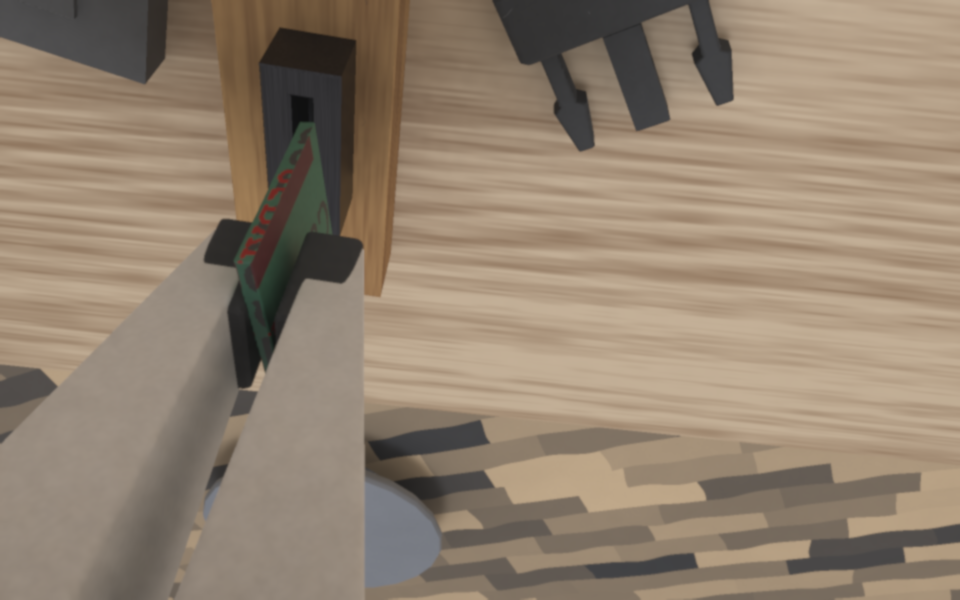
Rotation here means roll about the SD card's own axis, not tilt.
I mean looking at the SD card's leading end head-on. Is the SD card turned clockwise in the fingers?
Yes
